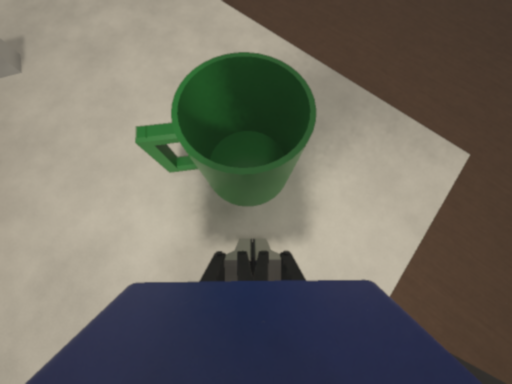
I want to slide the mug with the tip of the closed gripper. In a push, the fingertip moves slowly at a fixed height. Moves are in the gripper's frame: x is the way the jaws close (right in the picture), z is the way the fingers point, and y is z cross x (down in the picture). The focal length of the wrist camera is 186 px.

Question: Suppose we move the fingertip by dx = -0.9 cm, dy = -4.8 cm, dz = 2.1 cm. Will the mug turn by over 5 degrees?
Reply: No

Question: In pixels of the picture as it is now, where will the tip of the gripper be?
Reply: (242, 187)

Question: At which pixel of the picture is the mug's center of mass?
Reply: (239, 149)

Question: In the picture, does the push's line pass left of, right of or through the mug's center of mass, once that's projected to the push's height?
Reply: Through it
